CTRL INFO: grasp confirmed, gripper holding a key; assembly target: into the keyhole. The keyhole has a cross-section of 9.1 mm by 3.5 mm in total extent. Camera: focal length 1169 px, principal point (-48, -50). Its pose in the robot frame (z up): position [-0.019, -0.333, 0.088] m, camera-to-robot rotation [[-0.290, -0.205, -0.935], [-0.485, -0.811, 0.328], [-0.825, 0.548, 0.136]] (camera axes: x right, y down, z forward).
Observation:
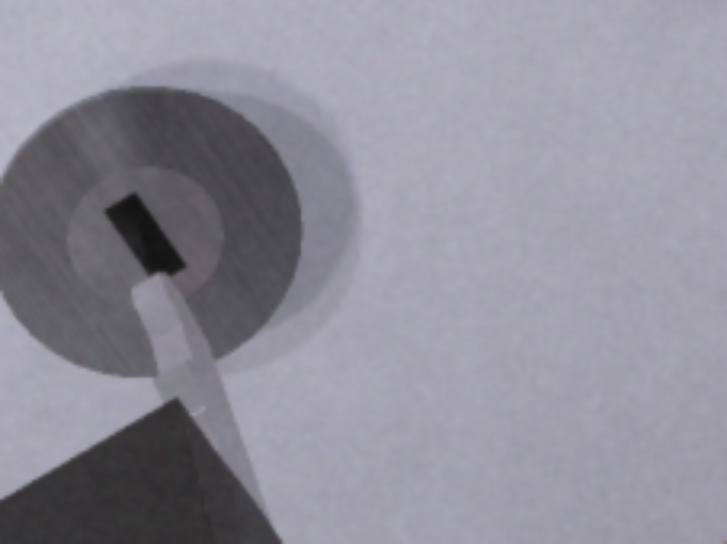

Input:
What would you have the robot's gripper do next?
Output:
It's lined up and straight, so push it straight in.

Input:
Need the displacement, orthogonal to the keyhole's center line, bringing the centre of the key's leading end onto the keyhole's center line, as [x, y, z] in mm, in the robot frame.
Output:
[0.0, 0.0, -0.2]

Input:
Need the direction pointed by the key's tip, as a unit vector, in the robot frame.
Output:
[-0.87, 0.49, 0.00]

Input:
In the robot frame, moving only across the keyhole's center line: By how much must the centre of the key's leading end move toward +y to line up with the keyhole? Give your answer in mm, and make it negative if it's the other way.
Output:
0

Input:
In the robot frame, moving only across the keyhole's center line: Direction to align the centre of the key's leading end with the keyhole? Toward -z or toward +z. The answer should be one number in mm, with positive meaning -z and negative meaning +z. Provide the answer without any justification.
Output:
0
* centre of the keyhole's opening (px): (145, 238)
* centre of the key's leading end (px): (160, 293)
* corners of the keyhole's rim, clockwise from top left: (102, 210), (135, 190), (188, 266), (155, 285)
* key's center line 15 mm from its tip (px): (193, 399)
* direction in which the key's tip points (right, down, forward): [0.02, -0.22, 0.97]
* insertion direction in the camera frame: [0.01, -0.22, 0.98]
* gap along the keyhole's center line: 10 mm
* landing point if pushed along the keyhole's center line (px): (143, 239)
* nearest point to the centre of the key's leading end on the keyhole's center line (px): (162, 292)
